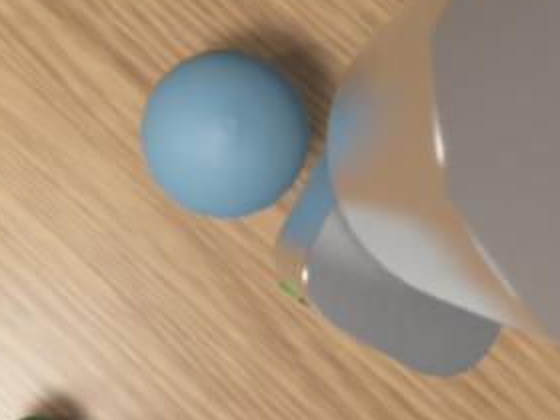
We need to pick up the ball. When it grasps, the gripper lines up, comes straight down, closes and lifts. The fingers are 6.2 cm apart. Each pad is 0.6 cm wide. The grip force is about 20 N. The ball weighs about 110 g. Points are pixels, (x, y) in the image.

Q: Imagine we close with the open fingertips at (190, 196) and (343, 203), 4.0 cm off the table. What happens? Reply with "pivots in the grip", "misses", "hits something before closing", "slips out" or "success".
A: hits something before closing
